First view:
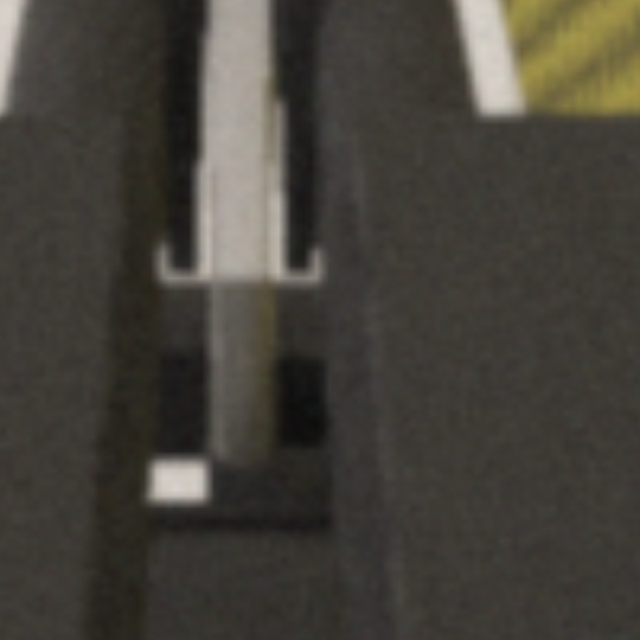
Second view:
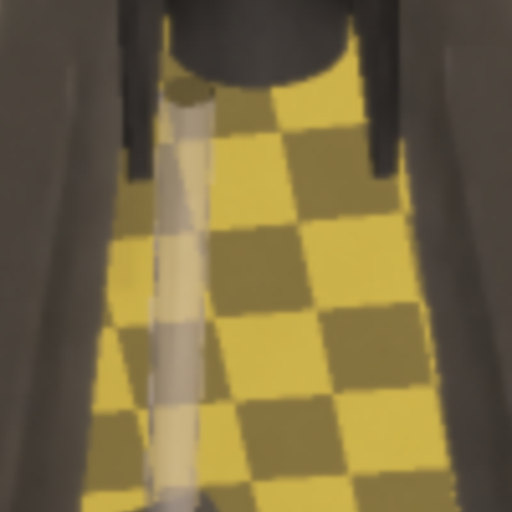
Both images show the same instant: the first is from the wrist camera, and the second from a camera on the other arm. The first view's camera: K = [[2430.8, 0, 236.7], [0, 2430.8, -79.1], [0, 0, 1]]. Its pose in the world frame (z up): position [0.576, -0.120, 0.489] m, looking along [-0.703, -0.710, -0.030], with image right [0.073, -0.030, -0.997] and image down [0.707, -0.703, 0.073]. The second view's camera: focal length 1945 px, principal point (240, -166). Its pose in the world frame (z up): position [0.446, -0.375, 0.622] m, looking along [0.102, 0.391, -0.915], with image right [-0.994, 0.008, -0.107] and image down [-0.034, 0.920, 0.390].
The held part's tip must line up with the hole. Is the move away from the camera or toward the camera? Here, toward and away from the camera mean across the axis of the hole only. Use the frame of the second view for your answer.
away
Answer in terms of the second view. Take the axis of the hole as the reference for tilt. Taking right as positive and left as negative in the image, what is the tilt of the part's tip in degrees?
3.5°
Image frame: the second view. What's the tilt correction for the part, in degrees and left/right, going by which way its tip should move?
3.5° left
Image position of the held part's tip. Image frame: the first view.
(242, 443)
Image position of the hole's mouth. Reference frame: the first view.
(296, 401)
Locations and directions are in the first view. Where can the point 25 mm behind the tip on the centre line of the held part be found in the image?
(241, 276)
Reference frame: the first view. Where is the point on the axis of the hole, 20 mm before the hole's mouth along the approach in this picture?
(306, 258)
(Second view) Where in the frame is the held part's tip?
(187, 91)
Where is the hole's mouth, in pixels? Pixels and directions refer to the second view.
(257, 38)
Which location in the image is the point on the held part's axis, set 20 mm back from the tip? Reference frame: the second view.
(179, 289)
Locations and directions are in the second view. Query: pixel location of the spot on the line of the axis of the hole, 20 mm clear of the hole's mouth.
(260, 233)
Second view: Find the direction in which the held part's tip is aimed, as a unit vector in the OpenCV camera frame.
[0.05, -0.91, -0.42]
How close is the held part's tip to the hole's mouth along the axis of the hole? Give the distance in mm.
2 mm
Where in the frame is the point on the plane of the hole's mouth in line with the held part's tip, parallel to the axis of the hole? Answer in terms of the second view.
(186, 68)
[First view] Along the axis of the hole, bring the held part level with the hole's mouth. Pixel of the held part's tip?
(241, 458)
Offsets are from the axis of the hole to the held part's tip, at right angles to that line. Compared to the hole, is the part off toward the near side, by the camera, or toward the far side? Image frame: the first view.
Toward the near side, 6 mm.
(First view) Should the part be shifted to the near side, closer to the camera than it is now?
No
